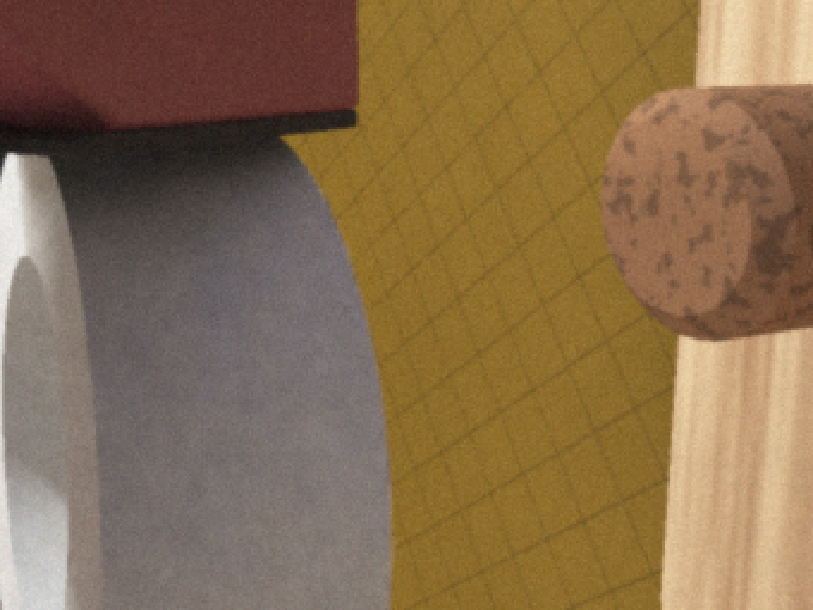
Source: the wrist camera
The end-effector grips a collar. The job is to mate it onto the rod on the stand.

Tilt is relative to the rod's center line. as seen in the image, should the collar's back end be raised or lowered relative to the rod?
it should be lowered.
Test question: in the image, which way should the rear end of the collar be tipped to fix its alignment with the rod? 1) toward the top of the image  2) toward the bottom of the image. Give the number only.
2
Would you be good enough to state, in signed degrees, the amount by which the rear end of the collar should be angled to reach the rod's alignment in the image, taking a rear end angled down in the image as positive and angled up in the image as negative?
+2°
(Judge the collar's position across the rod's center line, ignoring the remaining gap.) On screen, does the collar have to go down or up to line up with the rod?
Up
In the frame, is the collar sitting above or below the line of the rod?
Below
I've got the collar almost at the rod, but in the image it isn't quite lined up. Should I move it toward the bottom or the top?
top
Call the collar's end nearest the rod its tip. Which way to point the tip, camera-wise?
Away from the camera.
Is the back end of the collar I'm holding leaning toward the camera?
No.
